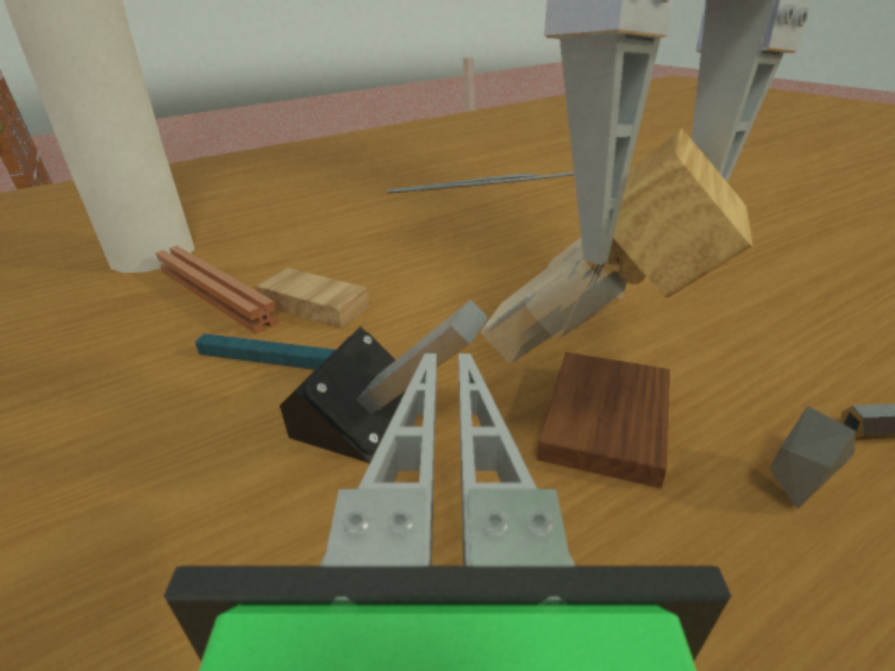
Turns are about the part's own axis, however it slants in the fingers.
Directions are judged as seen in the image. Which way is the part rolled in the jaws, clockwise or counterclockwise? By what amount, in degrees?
Counterclockwise, 27 deg
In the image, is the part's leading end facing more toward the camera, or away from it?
Away
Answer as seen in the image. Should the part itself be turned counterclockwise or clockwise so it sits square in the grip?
Clockwise
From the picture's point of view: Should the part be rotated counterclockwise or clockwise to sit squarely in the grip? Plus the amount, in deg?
Clockwise, 27 deg
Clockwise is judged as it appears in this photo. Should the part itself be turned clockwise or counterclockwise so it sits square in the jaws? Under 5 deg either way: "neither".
Clockwise
